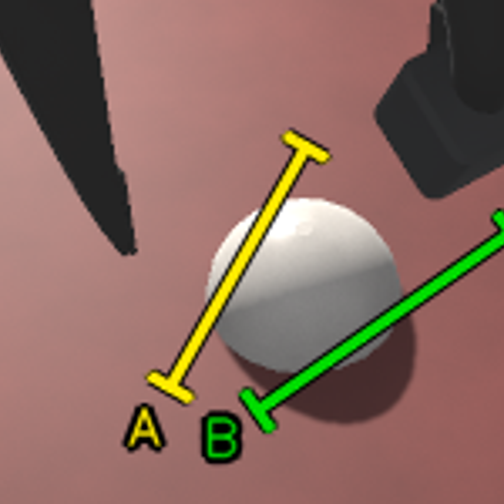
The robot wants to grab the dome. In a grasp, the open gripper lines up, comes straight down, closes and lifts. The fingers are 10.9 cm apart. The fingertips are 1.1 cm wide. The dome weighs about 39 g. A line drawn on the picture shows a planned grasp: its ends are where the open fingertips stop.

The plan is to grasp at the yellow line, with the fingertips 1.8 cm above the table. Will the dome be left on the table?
Yes.
